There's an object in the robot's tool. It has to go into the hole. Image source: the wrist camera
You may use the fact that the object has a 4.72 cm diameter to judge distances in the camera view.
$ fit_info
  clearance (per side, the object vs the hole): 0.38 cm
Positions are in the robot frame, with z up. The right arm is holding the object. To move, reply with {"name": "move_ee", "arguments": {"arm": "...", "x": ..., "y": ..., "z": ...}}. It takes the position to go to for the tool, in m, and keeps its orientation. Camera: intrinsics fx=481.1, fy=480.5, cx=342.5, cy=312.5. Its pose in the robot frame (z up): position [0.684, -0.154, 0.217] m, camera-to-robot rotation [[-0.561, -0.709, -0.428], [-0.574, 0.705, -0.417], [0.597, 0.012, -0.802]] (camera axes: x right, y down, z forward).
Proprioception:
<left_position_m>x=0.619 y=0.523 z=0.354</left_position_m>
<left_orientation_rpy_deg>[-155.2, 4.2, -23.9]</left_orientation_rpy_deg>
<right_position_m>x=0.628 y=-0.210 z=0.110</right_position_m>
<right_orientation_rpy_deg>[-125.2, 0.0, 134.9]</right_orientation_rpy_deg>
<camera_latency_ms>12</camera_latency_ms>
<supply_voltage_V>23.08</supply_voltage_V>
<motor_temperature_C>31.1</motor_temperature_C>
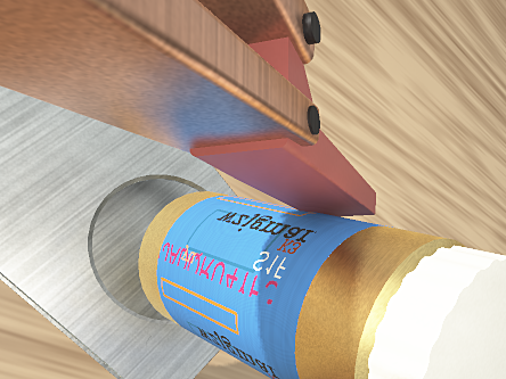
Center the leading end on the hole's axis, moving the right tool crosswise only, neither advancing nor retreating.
{"name": "move_ee", "arguments": {"arm": "right", "x": 0.634, "y": -0.212, "z": 0.110}}

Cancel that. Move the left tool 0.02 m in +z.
{"name": "move_ee", "arguments": {"arm": "left", "x": 0.619, "y": 0.523, "z": 0.374}}
